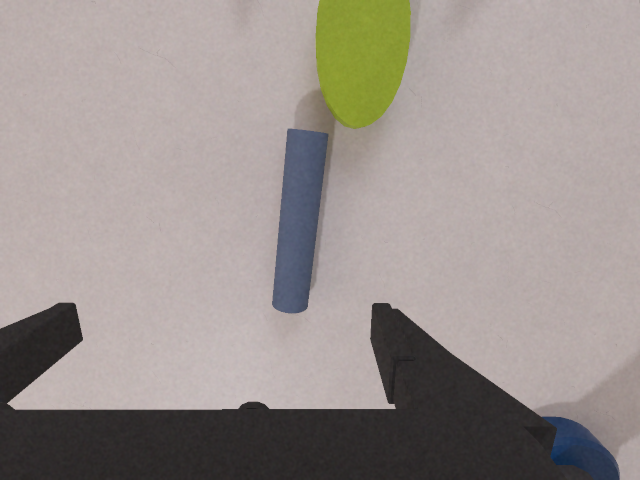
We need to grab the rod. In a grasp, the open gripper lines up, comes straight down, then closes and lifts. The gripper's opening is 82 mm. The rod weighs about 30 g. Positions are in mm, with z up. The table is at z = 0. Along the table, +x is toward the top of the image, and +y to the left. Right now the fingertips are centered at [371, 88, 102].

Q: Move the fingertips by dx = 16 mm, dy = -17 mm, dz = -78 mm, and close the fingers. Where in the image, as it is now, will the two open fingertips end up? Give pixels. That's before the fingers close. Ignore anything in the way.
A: [216, 212] and [381, 212]

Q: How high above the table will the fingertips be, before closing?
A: 24 mm

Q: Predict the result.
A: The fingers miss it, and close on air.

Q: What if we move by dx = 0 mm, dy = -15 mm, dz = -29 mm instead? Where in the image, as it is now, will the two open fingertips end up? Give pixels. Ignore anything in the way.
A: [174, 281] and [398, 282]
